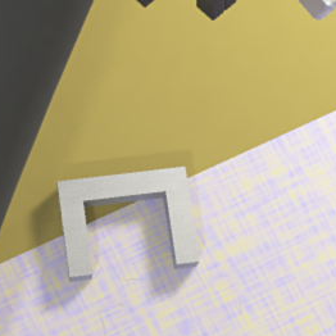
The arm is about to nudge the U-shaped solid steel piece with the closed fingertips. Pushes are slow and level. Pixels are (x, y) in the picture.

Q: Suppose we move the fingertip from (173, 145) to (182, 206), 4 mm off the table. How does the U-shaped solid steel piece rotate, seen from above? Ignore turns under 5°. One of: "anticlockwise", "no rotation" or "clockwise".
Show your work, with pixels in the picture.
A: In the picture, it goes mostly down.
The center of mass is at (125, 213).
The push's line passes right of the center of mass.
Pushing down, right of the center of mass, turns it clockwise.
Answer: clockwise
